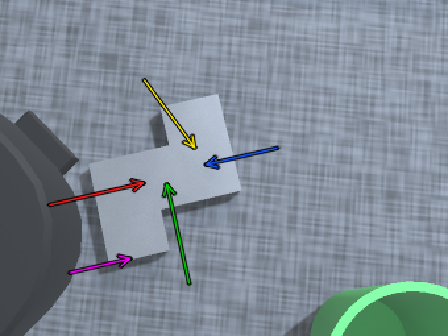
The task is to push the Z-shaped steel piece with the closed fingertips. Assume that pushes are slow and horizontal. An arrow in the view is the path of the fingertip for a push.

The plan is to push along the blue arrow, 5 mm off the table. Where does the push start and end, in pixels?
From [277, 147] to [206, 164]

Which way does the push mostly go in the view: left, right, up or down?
left

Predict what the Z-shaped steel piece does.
It slides along with almost no turn.
